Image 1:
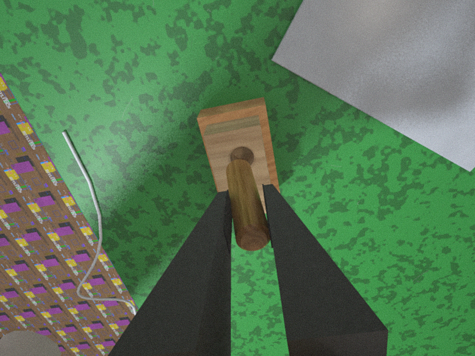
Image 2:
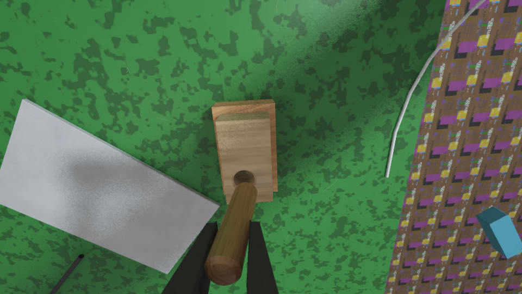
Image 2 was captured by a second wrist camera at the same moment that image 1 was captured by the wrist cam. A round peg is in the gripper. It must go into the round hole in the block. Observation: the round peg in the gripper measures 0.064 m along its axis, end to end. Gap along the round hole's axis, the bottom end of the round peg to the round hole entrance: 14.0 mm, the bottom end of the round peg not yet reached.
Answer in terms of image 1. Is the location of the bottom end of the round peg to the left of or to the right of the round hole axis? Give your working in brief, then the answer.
Tip at (238, 169), round hole at (242, 158)
Gap along the axis ≈ 14.0 mm
Pushed straight in, it lands at (238, 159)
Its miss has a component of 3.2 px to the left
Scale that way ≈ 1.53 px/mm
Offset = 3.2 / 1.53 = 2.1 mm
Answer: Left

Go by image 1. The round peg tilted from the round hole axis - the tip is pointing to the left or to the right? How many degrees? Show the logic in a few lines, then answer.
Tip at (238, 169)
50 mm back along its center line: (249, 220)
If it were straight, that would be at (235, 218)
The difference has a component of 13.8 px to the right
At about 2.14 px/mm, that's 13.8 / 2.14 = 6.4 mm
Its rear end leans asin(6.4 / 50) = 7° that way, so its tip points to the left
Answer: Left, 7°

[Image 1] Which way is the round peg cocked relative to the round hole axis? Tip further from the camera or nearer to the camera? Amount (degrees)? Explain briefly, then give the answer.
Tip at (238, 169)
50 mm back along its center line: (249, 220)
If it were straight, that would be at (235, 218)
The difference has a component of 2.2 px further from the camera
At about 1.73 px/mm, that's 2.2 / 1.73 = 1.3 mm
Its rear end leans asin(1.3 / 50) = 1° that way, so its tip points nearer to the camera
Answer: Nearer, 1°

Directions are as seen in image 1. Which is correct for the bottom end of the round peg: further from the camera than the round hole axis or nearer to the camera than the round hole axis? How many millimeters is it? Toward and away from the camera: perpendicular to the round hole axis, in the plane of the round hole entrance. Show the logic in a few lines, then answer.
Image 1: tip at (238, 169), round hole at (242, 158)
Image 2: tip at (246, 191), round hole at (244, 180)
Let g be the gap along the axis, d the offset away from image 1's camera, and s the offset to the right in image 1
s ≈ -2.1 mm
In image 1 it looks 6.5 mm out along the axis: 0.43 g + 0.9 d + 0.01 s = 6.5
In image 2 it looks 6.8 mm out along the axis: 0.51 g - 0.86 d - 0.07 s = 6.8
Solving: g = 14.0 mm, d = 0.6 mm
Answer: Further, 0.6 mm

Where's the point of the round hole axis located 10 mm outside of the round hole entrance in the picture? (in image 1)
(241, 165)

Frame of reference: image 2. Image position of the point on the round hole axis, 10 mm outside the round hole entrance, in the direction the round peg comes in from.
(243, 188)

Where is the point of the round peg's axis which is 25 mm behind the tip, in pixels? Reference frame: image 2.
(239, 213)

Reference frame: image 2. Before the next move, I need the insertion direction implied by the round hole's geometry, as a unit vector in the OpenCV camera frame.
[-0.03, -0.37, 0.93]

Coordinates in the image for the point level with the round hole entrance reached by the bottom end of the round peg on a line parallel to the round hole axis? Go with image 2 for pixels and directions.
(247, 180)
